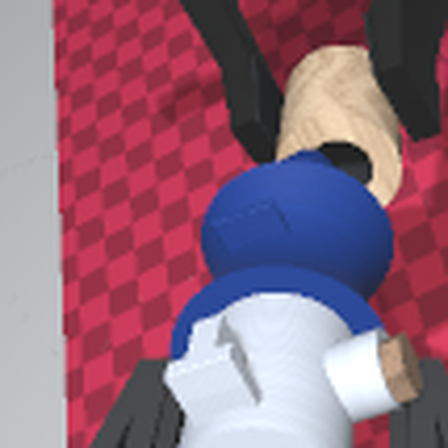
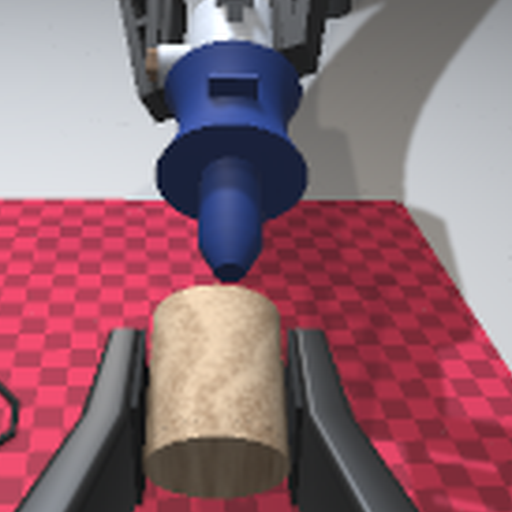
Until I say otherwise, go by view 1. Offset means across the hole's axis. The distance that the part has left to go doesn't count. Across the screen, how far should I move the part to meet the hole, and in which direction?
4.7 mm to the right

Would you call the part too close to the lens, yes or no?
Yes
